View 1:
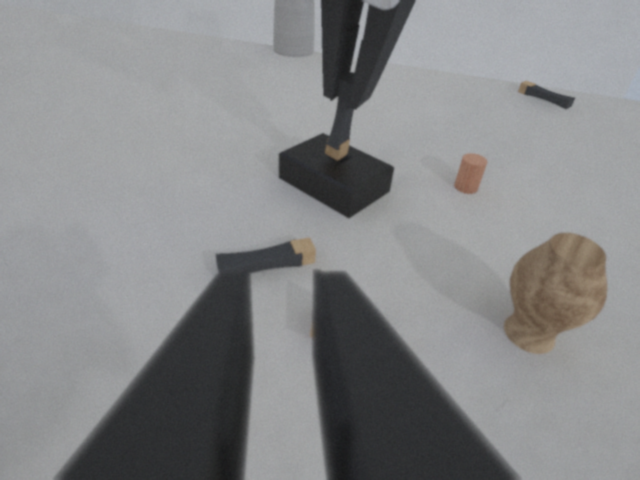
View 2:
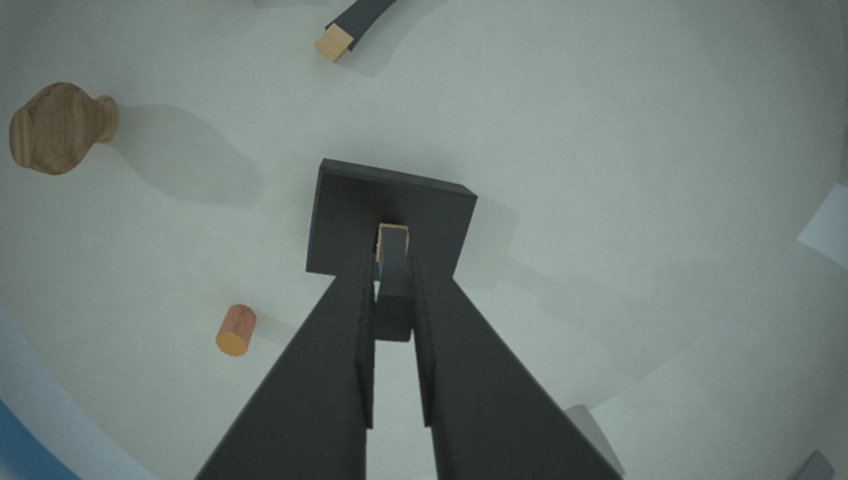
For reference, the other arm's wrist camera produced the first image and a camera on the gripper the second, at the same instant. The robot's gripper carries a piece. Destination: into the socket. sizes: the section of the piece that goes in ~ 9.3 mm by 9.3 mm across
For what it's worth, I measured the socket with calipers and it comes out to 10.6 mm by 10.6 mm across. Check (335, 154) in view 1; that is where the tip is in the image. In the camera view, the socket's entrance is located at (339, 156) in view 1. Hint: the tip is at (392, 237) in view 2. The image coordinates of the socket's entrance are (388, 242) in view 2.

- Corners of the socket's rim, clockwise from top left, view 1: (326, 156), (338, 150), (351, 157), (340, 163)
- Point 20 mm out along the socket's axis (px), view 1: (342, 125)
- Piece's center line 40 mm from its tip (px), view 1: (349, 89)
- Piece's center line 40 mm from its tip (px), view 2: (393, 302)
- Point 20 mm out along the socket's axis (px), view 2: (396, 269)
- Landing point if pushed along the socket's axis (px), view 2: (390, 233)
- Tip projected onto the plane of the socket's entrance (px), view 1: (335, 158)

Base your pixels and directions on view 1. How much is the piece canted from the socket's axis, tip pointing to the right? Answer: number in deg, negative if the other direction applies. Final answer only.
-6

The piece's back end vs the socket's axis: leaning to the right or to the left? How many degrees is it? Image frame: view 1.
Right, 6°

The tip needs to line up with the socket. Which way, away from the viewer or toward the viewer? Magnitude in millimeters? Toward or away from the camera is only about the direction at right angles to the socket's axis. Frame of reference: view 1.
Away, 2.7 mm

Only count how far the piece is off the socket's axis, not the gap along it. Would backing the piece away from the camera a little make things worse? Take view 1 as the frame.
No

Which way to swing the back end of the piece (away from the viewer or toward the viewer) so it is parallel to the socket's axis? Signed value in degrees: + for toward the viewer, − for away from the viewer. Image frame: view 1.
-4

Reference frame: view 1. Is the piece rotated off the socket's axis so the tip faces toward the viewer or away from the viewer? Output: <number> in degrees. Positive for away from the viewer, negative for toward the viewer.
4

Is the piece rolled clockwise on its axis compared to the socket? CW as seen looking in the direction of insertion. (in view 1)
No

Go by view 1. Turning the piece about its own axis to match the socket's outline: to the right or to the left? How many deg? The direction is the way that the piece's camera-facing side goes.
Left, 5°

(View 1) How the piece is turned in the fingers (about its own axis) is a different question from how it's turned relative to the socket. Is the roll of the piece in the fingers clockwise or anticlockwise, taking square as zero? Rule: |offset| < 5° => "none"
Clockwise

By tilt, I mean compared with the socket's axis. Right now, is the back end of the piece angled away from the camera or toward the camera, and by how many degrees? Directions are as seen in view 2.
Toward the camera, 3 degrees

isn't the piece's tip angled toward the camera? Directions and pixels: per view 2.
no
